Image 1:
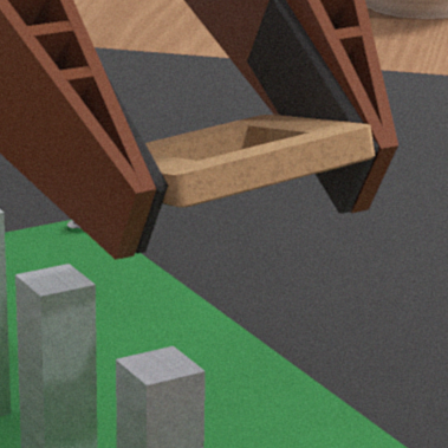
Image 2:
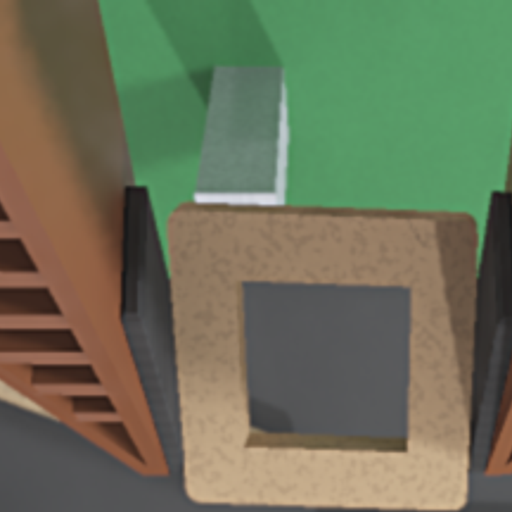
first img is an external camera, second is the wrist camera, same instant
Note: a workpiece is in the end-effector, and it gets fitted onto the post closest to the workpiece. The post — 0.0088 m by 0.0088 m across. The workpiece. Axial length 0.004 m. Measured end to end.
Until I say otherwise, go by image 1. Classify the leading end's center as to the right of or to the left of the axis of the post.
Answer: Right
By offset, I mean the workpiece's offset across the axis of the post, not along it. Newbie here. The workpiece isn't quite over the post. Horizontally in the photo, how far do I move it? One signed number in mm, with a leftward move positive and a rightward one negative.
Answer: +8.8 mm
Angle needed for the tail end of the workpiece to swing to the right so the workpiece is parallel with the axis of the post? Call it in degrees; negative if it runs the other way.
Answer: 10
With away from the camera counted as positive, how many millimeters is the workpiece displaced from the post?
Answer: 4.8 mm
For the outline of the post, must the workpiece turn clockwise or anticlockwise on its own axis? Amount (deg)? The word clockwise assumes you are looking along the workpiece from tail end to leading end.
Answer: Anticlockwise, 1 degree
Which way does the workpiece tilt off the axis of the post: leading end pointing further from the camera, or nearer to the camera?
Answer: Nearer
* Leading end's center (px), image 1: [228, 173]
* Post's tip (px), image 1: [160, 365]
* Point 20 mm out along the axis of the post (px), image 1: [160, 226]
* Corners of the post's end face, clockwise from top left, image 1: [115, 359], [173, 346], [205, 371], [146, 385]
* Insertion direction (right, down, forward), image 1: [-0.01, 0.90, 0.44]
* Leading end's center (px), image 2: [328, 356]
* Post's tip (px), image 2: [238, 232]
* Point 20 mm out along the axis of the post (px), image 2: [229, 326]
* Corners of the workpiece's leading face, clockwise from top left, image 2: [173, 200], [478, 211], [464, 494], [193, 485]
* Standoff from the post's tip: 25.5 mm
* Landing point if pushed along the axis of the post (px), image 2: [328, 233]
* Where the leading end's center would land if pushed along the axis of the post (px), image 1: [225, 350]
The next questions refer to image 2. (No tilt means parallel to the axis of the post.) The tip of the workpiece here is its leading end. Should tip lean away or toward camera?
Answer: toward
